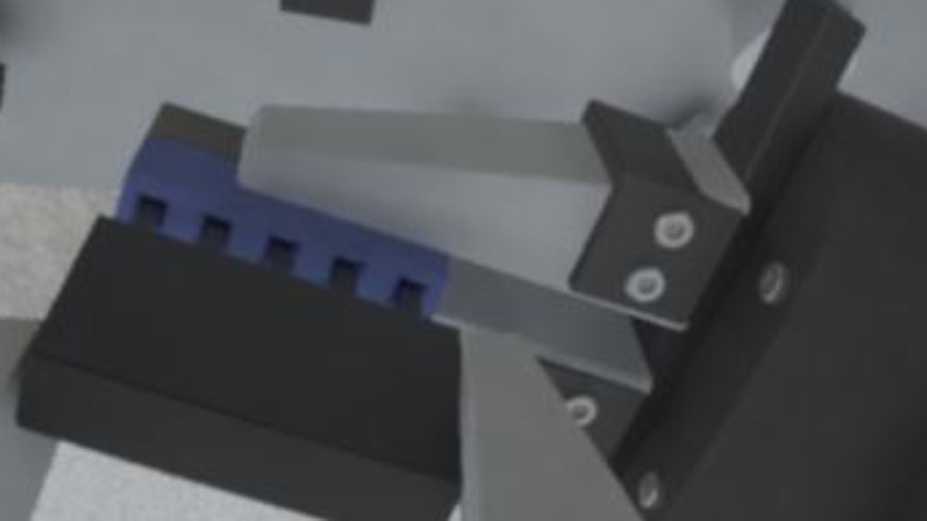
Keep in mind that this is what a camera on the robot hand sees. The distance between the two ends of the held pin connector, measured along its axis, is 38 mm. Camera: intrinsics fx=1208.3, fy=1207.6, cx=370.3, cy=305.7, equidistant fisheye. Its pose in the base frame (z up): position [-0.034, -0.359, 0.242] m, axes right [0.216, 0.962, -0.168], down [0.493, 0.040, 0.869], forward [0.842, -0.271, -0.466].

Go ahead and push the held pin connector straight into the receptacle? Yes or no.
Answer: Yes. It's lined up and straight, so guide it straight in.
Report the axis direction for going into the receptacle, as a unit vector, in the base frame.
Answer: [0.48, -0.22, -0.85]
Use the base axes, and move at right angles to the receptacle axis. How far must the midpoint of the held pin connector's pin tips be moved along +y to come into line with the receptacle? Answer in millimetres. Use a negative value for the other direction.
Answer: -0.1
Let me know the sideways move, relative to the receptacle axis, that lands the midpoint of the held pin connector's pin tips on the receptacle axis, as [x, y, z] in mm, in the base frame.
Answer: [0.0, -0.1, 0.0]
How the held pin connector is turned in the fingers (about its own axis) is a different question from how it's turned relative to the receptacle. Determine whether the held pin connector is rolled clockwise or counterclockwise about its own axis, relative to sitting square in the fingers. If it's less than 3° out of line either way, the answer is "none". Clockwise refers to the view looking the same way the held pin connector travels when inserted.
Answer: Clockwise
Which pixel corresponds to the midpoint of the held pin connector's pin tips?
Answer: (279, 257)
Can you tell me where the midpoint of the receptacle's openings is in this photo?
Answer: (279, 252)
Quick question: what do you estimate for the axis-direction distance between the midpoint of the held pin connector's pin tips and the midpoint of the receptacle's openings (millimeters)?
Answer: 1.1
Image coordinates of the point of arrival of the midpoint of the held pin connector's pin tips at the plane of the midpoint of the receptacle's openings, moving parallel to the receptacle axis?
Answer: (280, 253)
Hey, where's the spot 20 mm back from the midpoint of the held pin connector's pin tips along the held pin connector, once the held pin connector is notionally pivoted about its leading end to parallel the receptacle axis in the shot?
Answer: (259, 349)
